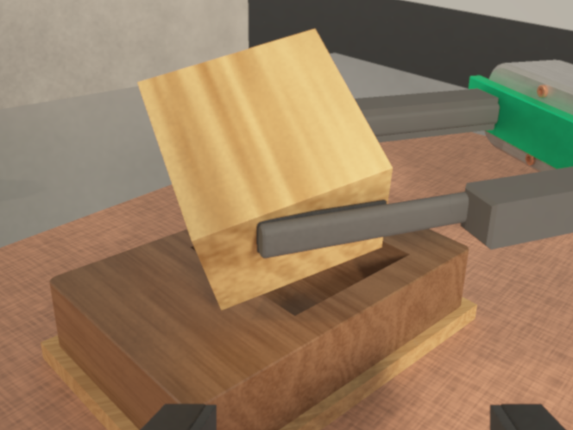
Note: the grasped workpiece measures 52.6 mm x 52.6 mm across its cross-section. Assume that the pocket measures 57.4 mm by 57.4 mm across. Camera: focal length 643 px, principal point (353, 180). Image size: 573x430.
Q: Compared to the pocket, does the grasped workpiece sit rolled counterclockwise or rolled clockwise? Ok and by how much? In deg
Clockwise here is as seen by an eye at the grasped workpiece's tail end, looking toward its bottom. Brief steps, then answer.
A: Across its bottom, its midline runs from (196, 237) to (348, 182)
Matched to the pocket, that would run from (210, 261) to (332, 161)
So it's rolled about 21° clockwise
Answer: clockwise, 21°
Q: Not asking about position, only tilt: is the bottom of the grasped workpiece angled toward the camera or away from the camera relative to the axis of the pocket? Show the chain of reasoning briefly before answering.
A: If it were straight, the grasped workpiece would be seen about 64° from end-on
It's seen about 30° from end-on
Its tail end leans 64 - 30 = 34° toward the camera, so its bottom points away from the camera
Answer: away
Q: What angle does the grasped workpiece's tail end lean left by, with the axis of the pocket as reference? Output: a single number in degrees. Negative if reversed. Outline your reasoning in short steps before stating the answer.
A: Bottom at (274, 209)
30 mm back along its center line: (265, 158)
If it were straight, that would be at (274, 121)
The difference has a component of 7.1 px left
At about 3.4 px/mm, that's 7.1 / 3.4 = 2.1 mm
Its tail end leans asin(2.1 / 30) = 4° that way, so its bottom points right
Answer: +4
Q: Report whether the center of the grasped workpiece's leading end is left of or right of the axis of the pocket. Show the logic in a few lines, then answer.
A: Bottom at (274, 209), pocket at (300, 250)
Gap along the axis ≈ 26.0 mm
Pushed straight in, it lands at (274, 277)
Its miss has a component of 26.4 px left
Scale that way ≈ 2.83 px/mm
Offset = 26.4 / 2.83 = 9.3 mm
Answer: left
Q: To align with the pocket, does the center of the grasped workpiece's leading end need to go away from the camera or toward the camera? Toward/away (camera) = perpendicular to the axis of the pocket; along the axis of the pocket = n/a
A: away
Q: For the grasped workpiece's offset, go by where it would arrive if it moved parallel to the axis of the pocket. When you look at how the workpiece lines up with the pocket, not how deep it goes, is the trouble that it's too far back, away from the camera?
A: No
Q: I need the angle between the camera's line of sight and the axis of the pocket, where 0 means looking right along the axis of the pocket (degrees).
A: 60°
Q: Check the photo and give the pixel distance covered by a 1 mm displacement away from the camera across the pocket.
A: 1.4
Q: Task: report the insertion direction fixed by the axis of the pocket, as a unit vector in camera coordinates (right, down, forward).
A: [-0.05, 0.92, 0.40]
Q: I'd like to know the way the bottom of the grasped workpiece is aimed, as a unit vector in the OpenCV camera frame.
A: [-0.02, 0.52, 0.85]
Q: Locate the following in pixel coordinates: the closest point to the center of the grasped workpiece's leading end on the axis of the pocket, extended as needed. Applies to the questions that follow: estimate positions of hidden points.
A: (302, 186)
